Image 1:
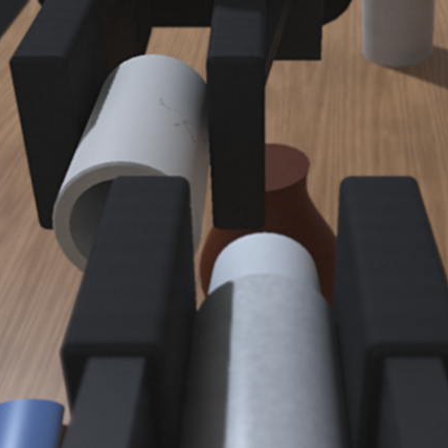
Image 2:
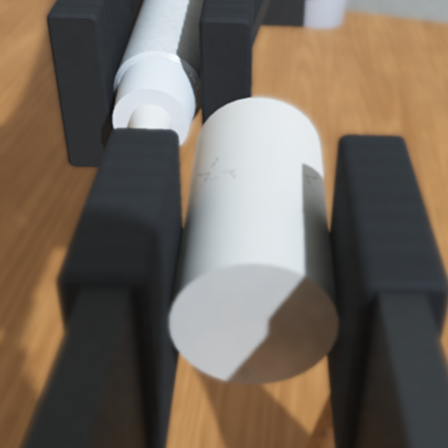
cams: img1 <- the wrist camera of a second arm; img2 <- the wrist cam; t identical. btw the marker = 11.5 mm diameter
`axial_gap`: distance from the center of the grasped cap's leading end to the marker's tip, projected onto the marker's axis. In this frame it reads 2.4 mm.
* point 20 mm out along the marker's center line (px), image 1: (264, 161)

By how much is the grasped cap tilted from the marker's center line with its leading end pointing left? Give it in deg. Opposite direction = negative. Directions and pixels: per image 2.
0

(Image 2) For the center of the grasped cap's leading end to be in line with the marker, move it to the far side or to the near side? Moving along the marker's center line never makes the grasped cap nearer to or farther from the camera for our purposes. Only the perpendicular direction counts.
far side

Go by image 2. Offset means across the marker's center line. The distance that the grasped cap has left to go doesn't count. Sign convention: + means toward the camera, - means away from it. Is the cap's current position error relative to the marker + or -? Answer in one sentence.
The error is +.
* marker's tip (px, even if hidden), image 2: (145, 144)
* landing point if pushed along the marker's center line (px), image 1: (123, 241)
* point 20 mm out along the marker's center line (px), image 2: (120, 239)
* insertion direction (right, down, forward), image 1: [0.00, 0.57, -0.82]
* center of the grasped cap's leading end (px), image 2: (258, 152)

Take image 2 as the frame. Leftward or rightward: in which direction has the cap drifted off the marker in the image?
Rightward

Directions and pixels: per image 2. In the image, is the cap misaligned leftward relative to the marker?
No
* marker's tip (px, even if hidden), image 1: (264, 247)
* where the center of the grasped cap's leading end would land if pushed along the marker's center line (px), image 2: (258, 142)
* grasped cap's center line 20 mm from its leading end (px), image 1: (148, 147)
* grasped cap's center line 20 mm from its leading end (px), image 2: (255, 251)
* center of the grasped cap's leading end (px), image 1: (126, 229)
